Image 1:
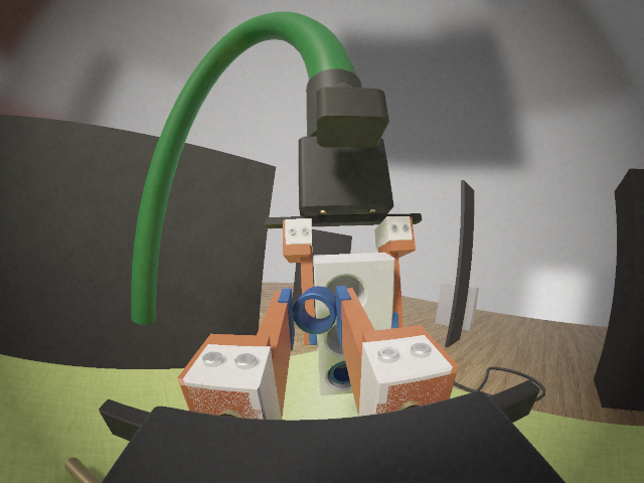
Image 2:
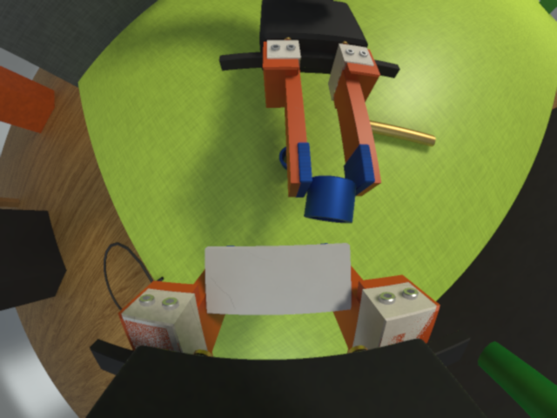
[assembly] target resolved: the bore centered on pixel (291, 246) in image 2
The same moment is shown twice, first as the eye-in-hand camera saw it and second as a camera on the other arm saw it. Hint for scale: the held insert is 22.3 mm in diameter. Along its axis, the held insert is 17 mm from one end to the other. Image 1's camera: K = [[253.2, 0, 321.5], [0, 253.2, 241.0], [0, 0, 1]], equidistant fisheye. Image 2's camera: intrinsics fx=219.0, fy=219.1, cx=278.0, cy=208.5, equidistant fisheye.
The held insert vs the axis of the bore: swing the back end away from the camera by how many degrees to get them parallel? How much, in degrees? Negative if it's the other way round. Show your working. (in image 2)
Leading end at (328, 219)
10 mm back along its center line: (330, 198)
If it were straight, that would be at (326, 198)
The difference has a component of 0.3 px towards the camera
At about 0.53 px/mm, that's 0.3 / 0.53 = 0.6 mm
Its back end leans asin(0.6 / 10) = 3° that way, so its leading end points away from the camera
Answer: +3

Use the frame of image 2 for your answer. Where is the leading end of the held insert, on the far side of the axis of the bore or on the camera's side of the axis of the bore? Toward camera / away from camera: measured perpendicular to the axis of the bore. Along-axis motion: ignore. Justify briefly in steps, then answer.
Image 2: leading end at (328, 219), bore at (291, 246)
Image 1: leading end at (318, 305), bore at (345, 296)
Let g be the gap along the axis, d the offset away from image 2's camera, and s the offset to the right in image 2
s ≈ 16.4 mm
In image 2 it looks 11.2 mm out along the axis: 1.0 g - 0.02 d = 11.2
In image 1 it looks -0.9 mm out along the axis: 0.35 g + 0.82 d - 0.45 s = -0.9
Solving: g = 11.3 mm, d = 3.1 mm
Answer: far side
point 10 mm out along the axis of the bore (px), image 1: (347, 301)
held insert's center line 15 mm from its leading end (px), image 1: (314, 313)
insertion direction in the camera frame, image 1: [-0.04, -0.12, 0.99]
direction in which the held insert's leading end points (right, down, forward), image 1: [0.14, -0.04, 0.99]
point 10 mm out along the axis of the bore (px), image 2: (291, 223)
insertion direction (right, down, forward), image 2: [0.02, 0.98, -0.19]
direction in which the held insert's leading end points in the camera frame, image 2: [-0.15, 0.98, -0.11]
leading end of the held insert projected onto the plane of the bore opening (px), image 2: (329, 244)
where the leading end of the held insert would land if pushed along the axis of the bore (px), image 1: (318, 298)
